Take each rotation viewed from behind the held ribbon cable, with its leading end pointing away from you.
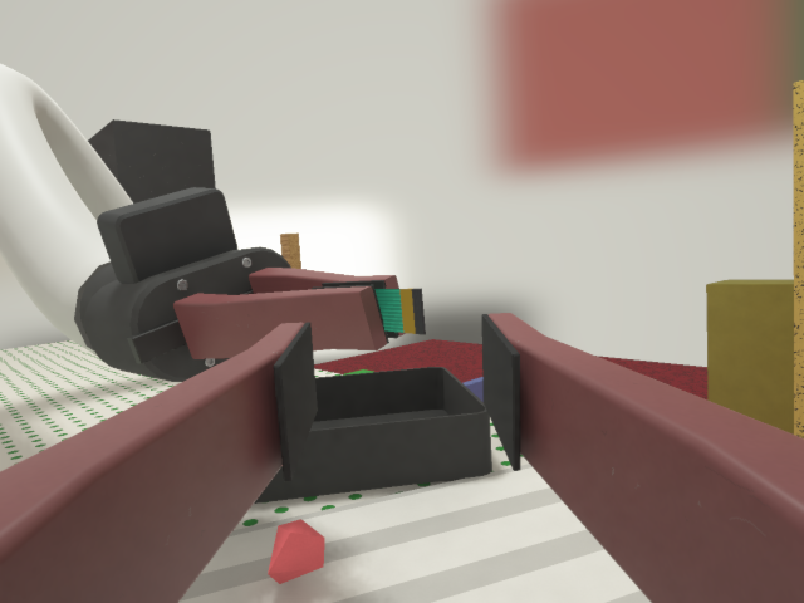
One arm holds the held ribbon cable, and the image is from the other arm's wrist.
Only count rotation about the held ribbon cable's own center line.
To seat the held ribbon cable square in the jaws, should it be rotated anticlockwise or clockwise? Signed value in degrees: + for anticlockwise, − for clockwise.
-13
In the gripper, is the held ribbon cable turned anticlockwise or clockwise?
Anticlockwise
